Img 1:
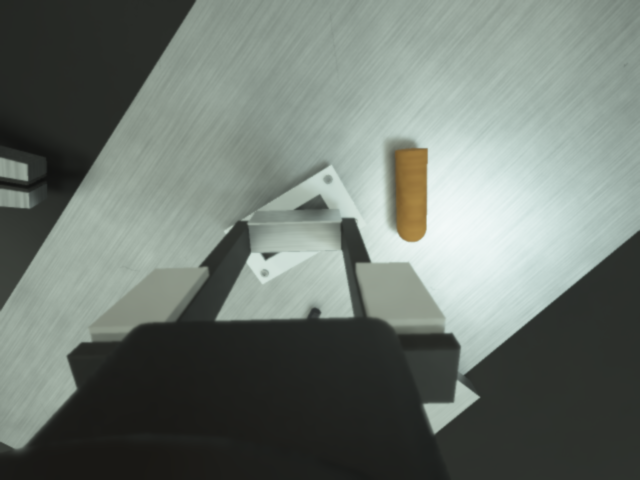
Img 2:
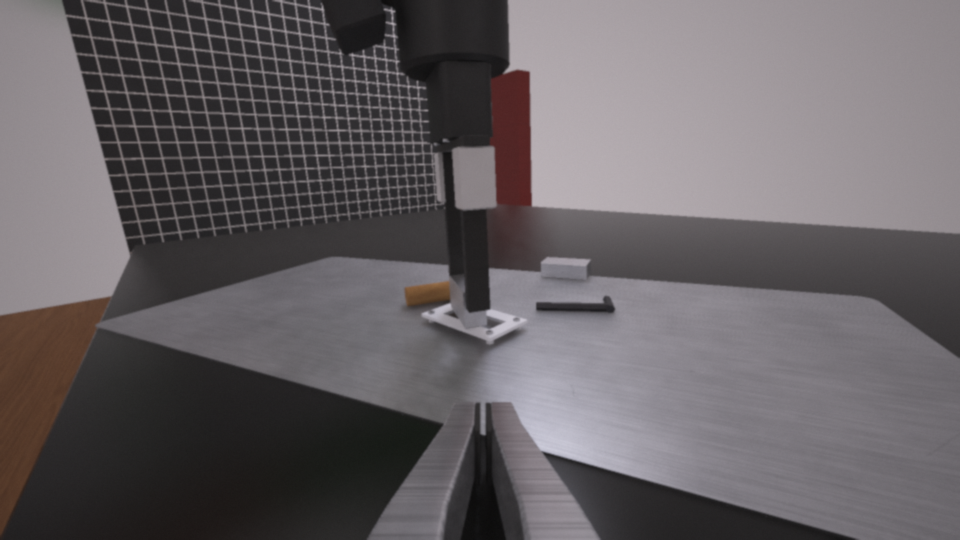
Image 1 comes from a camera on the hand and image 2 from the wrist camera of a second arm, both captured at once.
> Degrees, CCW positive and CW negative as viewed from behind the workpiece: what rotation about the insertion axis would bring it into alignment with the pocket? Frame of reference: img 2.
29.5°
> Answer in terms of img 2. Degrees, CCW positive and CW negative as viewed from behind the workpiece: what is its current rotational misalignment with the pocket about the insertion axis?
-29.5°
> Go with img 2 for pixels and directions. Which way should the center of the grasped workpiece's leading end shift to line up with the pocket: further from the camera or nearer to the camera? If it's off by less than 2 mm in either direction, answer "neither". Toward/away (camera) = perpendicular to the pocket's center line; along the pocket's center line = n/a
Nearer
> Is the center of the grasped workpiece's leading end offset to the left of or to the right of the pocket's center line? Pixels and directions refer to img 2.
Left
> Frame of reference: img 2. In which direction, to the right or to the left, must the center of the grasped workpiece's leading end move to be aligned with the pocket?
Right
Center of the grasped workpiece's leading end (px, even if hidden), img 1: [298, 223]
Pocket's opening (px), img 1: [291, 228]
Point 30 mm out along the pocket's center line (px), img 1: [286, 246]
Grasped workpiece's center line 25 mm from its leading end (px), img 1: [295, 236]
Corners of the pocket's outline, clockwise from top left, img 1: [247, 237], [320, 193], [336, 220], [265, 261]
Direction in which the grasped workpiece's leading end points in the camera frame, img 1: [0.00, -0.32, 0.95]
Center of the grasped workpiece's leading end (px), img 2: [467, 316]
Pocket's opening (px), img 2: [473, 317]
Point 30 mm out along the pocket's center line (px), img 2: [471, 278]
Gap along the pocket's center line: 0 mm
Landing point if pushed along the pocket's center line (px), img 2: [467, 316]
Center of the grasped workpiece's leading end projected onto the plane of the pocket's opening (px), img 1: [298, 222]
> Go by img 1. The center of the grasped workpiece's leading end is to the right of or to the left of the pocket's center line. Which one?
Right
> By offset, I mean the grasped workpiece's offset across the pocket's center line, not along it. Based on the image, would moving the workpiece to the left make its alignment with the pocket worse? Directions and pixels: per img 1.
No
